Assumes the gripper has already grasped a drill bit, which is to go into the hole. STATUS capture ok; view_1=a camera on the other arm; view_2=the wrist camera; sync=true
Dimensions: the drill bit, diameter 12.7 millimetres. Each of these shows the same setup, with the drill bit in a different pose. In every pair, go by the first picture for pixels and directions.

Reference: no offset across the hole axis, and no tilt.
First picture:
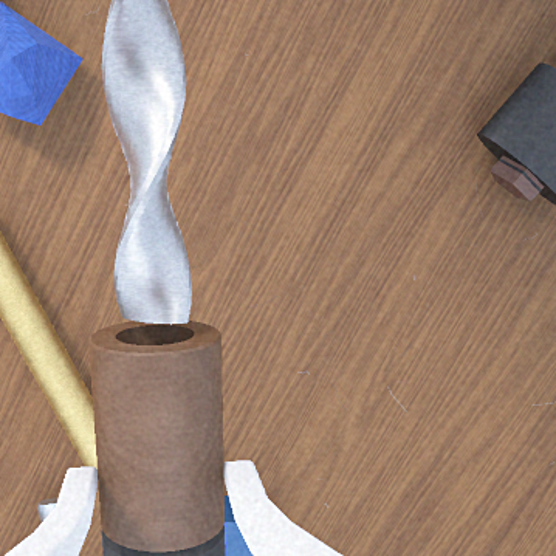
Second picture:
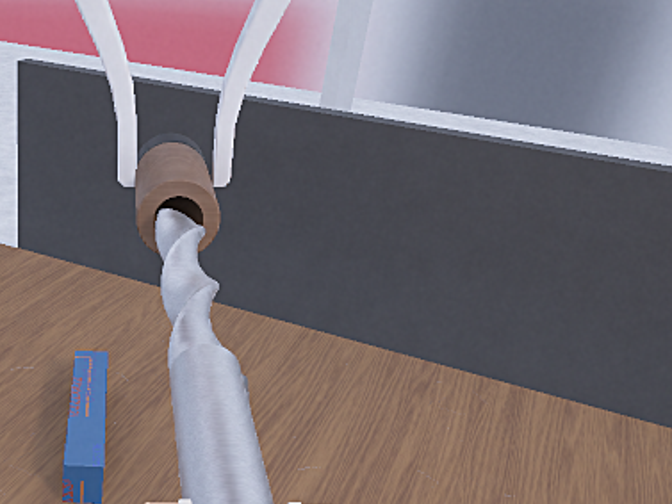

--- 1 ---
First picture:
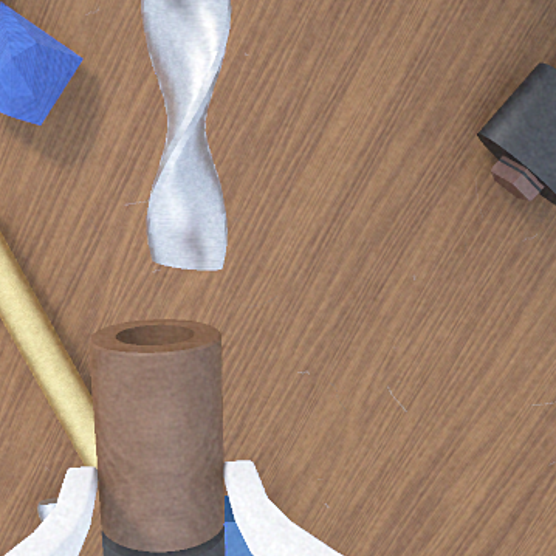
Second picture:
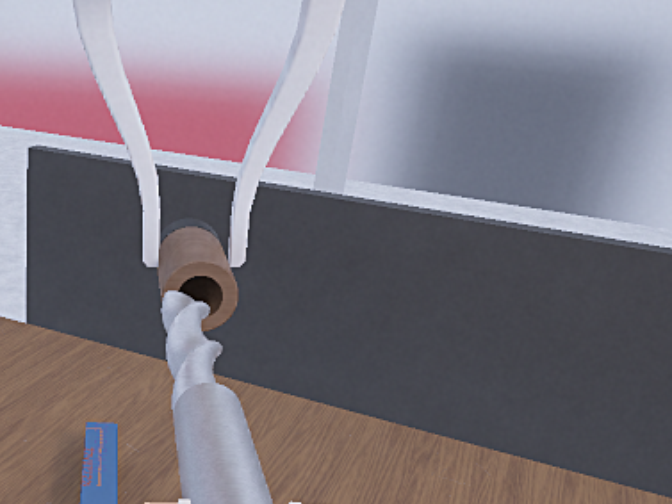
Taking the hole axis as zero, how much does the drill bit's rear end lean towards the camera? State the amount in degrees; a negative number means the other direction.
6

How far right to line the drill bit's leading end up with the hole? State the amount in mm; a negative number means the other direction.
-5.5

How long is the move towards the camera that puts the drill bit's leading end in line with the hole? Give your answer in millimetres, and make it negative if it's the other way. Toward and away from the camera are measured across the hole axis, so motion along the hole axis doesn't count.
-2.0
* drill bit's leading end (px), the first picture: x=186, y=263

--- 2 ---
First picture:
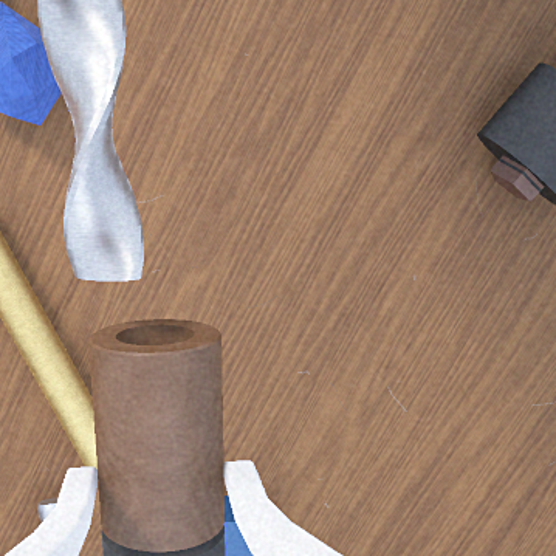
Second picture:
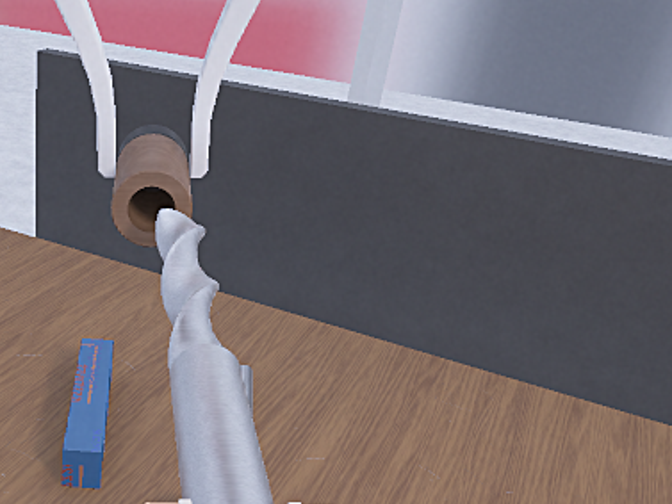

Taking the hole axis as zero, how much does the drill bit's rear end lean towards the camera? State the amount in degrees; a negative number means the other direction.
1

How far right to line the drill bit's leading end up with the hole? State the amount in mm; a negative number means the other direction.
7.2
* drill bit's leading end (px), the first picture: x=108, y=277

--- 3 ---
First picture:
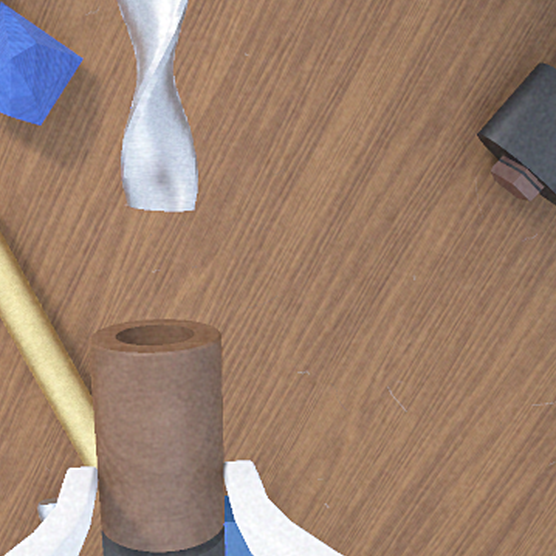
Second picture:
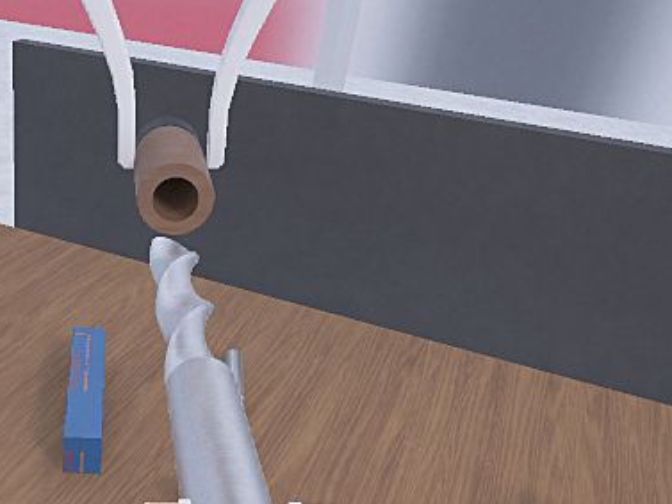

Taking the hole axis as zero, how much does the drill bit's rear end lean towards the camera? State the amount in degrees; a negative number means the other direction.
5

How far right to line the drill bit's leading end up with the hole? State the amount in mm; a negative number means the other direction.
-1.8

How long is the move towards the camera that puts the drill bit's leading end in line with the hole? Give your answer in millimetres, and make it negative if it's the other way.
6.9
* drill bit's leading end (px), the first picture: x=160, y=207

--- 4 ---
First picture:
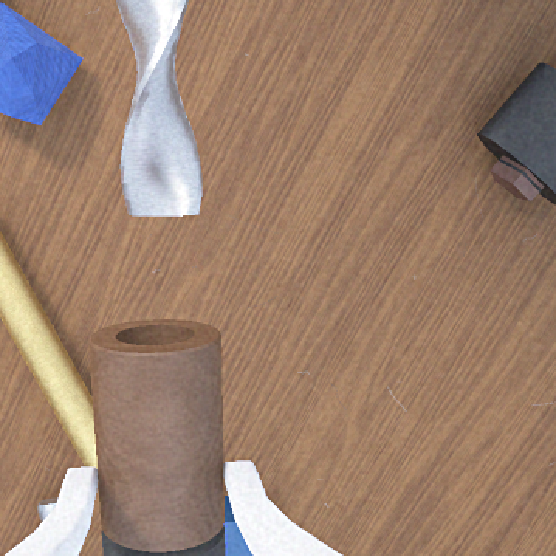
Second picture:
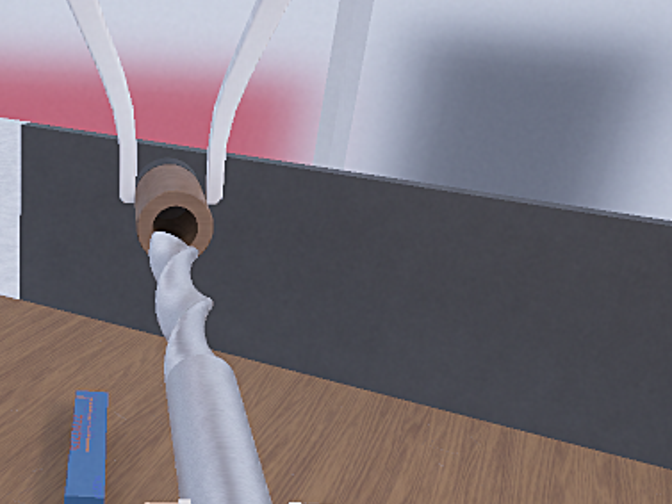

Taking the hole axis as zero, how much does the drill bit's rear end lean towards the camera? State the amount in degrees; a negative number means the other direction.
-2

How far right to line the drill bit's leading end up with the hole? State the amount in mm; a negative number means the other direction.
-2.1

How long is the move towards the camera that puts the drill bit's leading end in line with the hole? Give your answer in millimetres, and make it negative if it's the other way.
-0.8
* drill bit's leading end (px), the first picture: x=163, y=214

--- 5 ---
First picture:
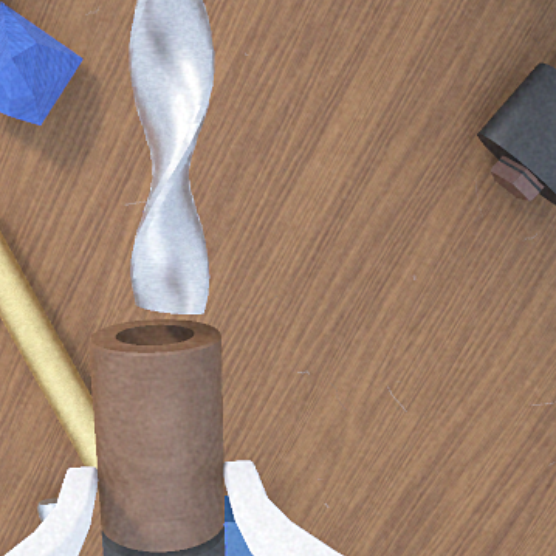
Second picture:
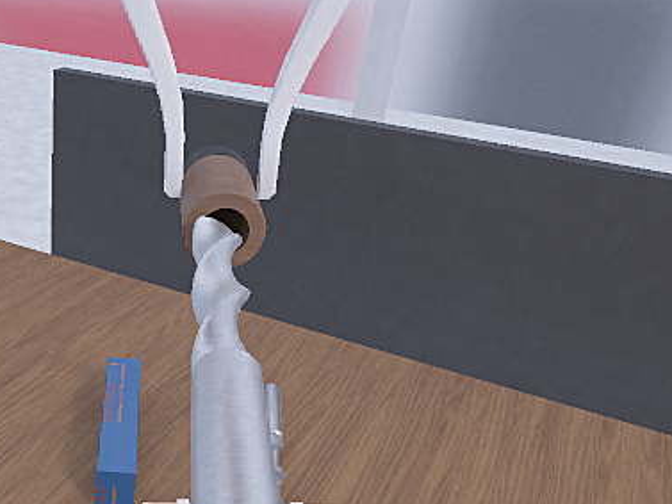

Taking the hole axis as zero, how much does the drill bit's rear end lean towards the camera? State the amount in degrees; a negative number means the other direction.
1

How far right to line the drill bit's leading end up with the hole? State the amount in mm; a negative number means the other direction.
-2.5

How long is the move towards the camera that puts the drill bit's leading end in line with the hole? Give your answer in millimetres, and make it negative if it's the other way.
-1.5
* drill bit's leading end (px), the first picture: x=169, y=308
